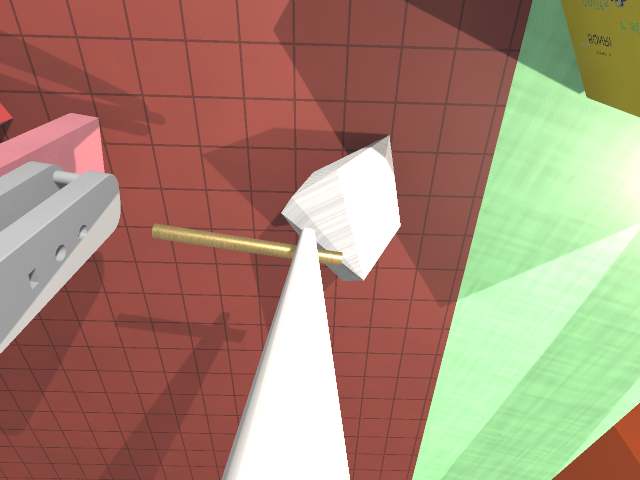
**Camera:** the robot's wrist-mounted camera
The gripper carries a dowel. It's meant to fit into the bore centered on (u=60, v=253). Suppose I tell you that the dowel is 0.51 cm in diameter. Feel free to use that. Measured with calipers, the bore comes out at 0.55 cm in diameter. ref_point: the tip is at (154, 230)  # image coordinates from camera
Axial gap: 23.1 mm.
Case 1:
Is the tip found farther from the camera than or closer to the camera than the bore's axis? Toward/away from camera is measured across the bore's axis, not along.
Farther
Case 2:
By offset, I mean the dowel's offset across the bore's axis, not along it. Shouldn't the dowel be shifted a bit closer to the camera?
Yes
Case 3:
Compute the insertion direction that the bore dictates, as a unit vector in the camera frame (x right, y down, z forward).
[-0.98, -0.15, -0.09]
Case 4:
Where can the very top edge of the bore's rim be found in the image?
(62, 244)
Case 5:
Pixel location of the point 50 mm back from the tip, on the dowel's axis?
(295, 252)
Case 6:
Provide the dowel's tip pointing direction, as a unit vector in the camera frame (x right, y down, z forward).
[-0.98, -0.15, -0.09]
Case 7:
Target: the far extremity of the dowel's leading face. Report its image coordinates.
(156, 231)
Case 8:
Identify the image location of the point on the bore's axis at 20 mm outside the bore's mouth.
(126, 262)
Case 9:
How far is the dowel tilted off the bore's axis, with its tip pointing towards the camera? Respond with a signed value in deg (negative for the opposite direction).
0
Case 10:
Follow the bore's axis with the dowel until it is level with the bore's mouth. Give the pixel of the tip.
(86, 220)
